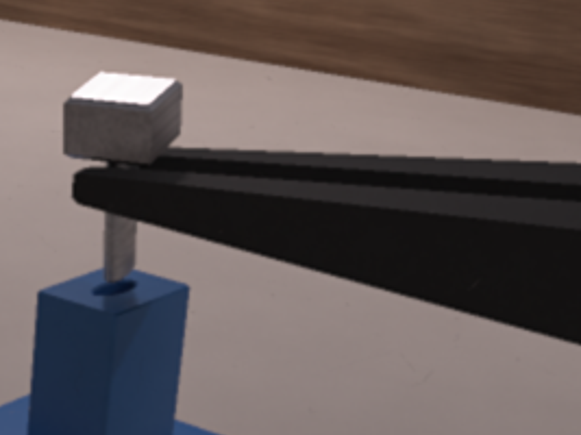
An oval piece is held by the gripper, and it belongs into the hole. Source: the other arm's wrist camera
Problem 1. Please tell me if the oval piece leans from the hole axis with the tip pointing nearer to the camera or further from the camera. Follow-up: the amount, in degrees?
Further, 6.3°
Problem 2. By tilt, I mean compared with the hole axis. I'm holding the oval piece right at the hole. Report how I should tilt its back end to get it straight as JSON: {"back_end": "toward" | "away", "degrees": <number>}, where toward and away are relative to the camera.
{"back_end": "away", "degrees": 6.3}
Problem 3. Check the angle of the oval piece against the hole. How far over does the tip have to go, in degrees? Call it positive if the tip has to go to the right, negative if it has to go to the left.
-3.8°
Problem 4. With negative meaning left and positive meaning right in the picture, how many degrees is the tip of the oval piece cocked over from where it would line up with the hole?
3.8°
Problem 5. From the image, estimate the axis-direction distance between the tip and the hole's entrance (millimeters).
3.1 mm
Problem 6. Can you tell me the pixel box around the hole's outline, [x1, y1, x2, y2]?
[92, 280, 136, 295]
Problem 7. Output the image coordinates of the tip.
(119, 272)
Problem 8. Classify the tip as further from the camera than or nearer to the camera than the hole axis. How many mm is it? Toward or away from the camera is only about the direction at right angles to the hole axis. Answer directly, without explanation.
Nearer, 0.4 mm
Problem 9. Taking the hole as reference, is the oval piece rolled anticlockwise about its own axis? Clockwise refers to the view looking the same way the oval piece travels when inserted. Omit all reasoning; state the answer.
Yes
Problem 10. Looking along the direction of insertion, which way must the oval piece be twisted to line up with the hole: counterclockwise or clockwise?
clockwise
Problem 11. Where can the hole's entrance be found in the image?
(114, 287)
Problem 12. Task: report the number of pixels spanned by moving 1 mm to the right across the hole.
5.6
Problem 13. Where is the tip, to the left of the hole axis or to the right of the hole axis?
Right
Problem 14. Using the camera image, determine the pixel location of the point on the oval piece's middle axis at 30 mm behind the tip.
(123, 110)
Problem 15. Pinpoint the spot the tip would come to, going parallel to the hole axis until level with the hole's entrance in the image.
(117, 288)
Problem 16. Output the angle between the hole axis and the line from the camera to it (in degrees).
71.7°
